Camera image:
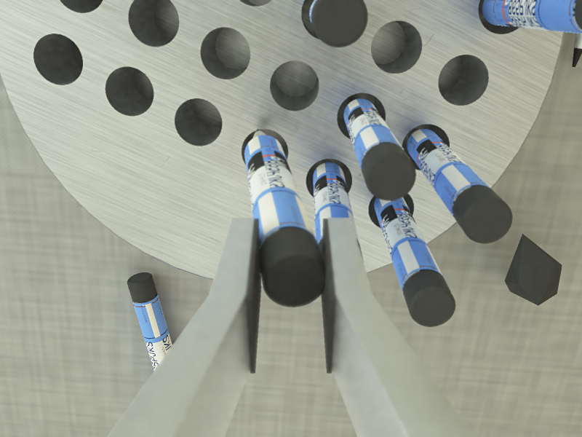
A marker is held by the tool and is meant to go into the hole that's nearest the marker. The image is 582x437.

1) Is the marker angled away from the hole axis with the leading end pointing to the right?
No
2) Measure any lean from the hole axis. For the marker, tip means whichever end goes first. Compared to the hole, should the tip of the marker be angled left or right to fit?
Right.
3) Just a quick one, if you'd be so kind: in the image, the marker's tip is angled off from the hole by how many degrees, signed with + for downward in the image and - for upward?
-2.3°
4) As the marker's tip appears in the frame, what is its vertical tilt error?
Tip tilted up
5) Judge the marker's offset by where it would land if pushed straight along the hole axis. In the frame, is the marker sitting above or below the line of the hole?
Above
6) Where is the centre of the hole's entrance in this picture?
(264, 152)
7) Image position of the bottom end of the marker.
(258, 130)
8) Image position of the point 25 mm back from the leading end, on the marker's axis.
(261, 145)
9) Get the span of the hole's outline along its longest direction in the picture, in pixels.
47
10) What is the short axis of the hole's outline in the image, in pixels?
45
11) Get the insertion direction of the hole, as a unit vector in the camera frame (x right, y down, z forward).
[0.03, -0.37, 0.93]
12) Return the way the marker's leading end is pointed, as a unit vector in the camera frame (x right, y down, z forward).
[-0.12, -0.40, 0.91]
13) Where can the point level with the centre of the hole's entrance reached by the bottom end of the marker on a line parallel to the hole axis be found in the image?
(258, 128)
